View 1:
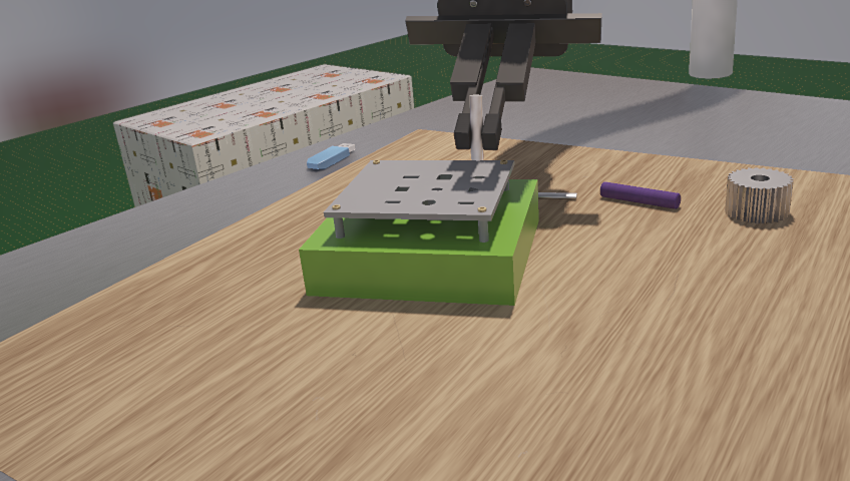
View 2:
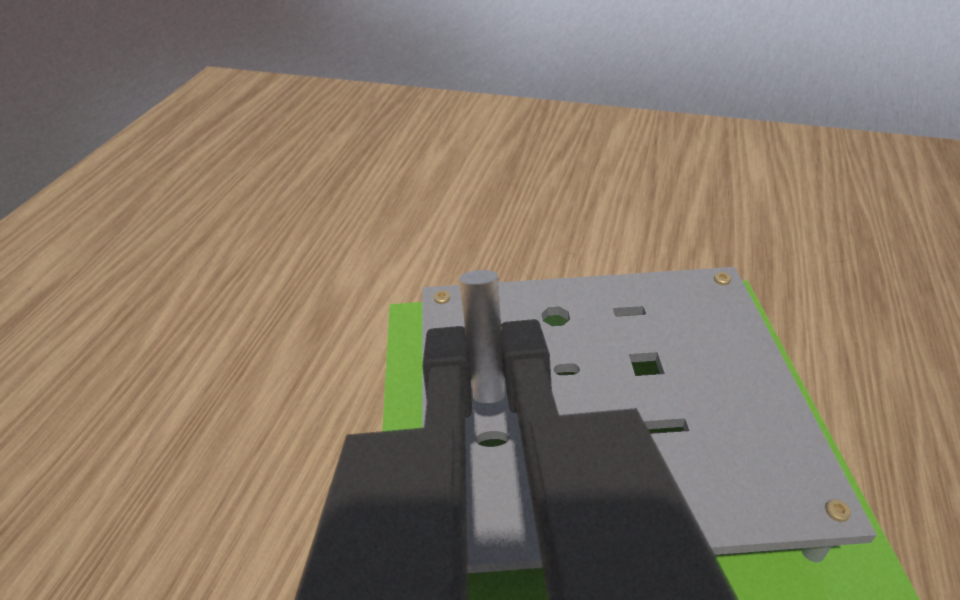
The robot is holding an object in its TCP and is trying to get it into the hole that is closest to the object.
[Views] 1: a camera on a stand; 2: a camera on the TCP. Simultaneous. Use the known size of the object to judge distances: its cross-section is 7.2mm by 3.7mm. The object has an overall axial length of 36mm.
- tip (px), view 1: (477, 159)
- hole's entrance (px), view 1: (479, 177)
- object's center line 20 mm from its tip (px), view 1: (476, 125)
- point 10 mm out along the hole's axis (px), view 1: (478, 160)
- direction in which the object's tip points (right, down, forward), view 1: [0.04, 0.92, 0.39]
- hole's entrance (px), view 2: (492, 438)
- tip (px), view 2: (489, 396)
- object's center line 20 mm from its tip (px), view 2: (483, 336)
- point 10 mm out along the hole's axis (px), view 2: (491, 411)
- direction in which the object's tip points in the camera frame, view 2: [0.06, 0.70, 0.71]
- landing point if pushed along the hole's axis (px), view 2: (490, 428)
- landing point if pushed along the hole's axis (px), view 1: (478, 179)

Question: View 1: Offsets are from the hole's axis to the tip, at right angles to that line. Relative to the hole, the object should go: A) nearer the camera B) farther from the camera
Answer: B

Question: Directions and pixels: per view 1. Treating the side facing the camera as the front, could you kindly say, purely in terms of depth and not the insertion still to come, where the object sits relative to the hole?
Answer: In front of it

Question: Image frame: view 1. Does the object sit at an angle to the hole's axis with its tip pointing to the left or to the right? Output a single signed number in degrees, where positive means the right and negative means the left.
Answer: -2

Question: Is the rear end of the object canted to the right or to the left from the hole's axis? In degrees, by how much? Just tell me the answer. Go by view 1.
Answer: right, 2 degrees

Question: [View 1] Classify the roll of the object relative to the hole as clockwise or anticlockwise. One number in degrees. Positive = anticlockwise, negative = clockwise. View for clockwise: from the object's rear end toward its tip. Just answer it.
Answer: 0

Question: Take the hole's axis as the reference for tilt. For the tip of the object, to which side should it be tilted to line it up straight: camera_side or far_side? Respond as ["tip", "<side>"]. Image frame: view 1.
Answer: ["tip", "far_side"]

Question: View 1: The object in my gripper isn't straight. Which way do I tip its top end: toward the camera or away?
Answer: Toward the camera.
